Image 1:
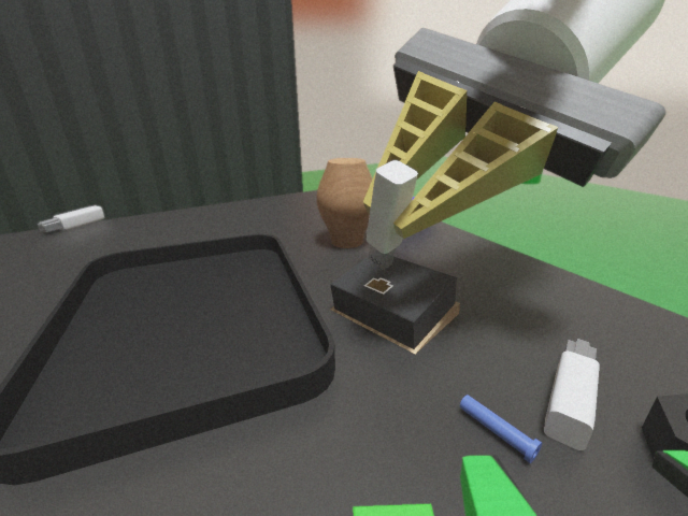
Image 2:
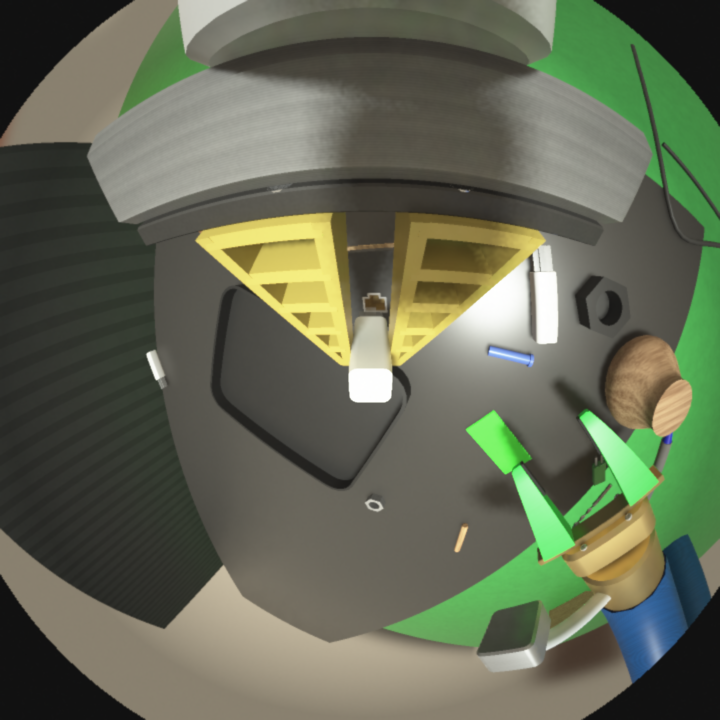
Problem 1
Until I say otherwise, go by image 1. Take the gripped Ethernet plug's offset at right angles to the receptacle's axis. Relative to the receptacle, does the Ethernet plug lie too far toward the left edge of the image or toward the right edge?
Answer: It lies too far toward the right edge.

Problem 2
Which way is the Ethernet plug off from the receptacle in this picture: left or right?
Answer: right

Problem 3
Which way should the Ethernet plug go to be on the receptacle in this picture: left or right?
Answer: left

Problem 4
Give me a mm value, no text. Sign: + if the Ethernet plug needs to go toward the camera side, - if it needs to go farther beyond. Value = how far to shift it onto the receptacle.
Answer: -3.1

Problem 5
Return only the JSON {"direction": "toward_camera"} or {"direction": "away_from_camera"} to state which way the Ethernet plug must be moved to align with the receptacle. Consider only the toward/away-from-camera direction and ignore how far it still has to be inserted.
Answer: {"direction": "away_from_camera"}

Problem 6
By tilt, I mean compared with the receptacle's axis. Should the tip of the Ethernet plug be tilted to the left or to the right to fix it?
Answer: The tip should be tilted to the right.

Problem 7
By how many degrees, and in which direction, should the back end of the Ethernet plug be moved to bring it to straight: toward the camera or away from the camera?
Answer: 15.2°, away from the camera

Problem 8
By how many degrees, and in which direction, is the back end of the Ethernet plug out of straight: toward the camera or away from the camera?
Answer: 15.2°, toward the camera

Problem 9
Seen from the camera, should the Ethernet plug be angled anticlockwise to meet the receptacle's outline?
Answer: Yes

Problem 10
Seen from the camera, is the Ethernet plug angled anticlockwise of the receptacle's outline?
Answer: No

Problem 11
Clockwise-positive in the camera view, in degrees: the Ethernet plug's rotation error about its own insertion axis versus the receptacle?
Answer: 6.3°
